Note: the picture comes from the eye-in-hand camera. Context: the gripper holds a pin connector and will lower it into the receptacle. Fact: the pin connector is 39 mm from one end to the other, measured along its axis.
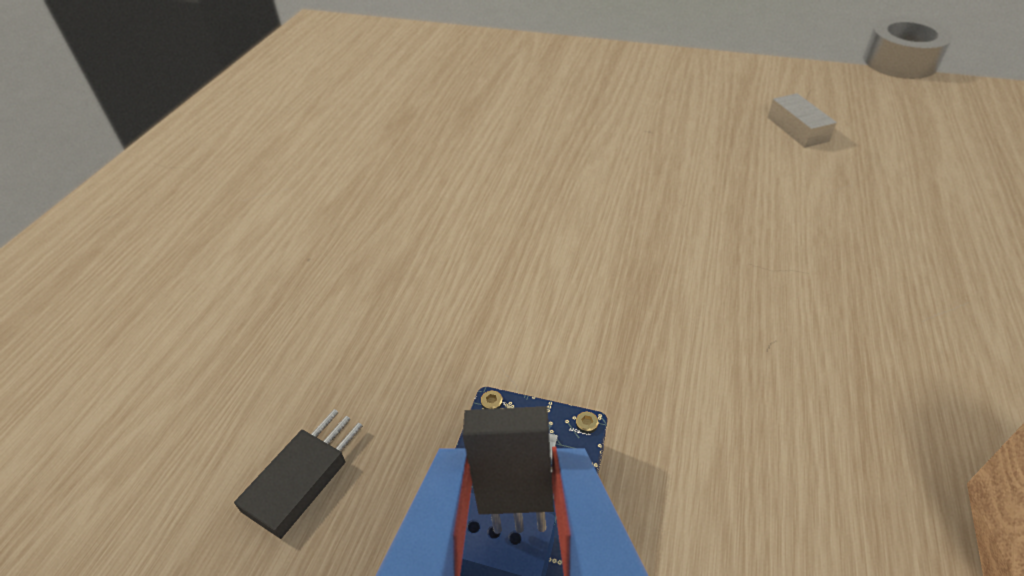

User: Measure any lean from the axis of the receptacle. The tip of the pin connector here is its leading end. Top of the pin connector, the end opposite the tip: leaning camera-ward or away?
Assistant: Away

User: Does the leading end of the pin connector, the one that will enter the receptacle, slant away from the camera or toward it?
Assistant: toward

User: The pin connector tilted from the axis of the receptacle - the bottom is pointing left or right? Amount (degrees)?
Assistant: 2 degrees right

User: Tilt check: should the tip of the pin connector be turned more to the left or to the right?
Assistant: left

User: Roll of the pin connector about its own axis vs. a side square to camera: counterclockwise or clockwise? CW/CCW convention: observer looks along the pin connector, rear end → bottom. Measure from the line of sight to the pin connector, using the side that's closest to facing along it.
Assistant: Clockwise

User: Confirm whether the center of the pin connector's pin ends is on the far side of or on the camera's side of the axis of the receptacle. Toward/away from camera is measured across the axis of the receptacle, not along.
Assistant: Camera's side

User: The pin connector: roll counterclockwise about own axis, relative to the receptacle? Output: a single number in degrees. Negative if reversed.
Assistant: 16

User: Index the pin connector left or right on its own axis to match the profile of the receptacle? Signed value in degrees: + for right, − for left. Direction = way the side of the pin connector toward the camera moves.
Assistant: -16
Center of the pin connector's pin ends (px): (519, 528)
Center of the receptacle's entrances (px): (494, 532)
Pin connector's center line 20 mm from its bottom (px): (513, 477)
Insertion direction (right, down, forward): [0.03, 0.70, 0.71]
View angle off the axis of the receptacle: 24 degrees
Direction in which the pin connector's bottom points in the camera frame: [0.08, 0.77, 0.63]
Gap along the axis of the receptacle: 2.8 mm
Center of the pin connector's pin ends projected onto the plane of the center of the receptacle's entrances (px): (520, 533)
